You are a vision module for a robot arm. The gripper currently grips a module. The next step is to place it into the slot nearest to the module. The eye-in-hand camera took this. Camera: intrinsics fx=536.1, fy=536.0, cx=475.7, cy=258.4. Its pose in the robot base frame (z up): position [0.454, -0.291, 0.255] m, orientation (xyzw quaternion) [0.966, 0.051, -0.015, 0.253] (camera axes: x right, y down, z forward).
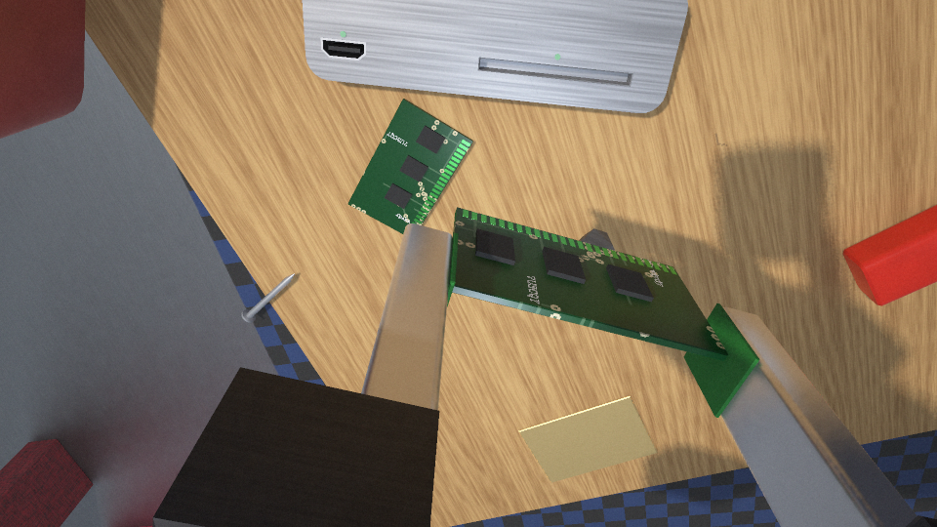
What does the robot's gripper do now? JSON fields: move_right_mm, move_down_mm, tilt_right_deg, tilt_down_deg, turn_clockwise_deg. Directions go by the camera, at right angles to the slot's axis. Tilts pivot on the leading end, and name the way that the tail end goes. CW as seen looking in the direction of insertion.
{"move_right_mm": 2.6, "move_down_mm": -19.9, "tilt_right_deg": -3, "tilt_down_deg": 0, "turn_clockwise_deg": -11}

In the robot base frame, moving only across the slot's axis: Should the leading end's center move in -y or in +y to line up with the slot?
+y

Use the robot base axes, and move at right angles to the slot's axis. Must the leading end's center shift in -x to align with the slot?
no

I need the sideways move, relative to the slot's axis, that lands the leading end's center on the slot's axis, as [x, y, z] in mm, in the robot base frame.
[0.8, 20.1, 0.0]

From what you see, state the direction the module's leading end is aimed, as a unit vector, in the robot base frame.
[-0.05, 0.00, -1.00]
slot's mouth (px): (555, 72)
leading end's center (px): (566, 240)
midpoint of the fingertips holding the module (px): (578, 299)
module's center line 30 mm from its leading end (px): (591, 320)
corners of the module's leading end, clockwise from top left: (459, 207), (670, 265), (667, 271), (457, 213)
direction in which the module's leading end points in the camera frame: [0.01, -0.49, 0.87]
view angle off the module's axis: 28.9°

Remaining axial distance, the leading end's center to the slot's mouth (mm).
Hard to tell from nearly end-on: about 80 to 101 mm. A look from the side would settle it.
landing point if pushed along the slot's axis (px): (544, 128)
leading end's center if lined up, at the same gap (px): (587, 153)
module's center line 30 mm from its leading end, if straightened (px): (583, 320)
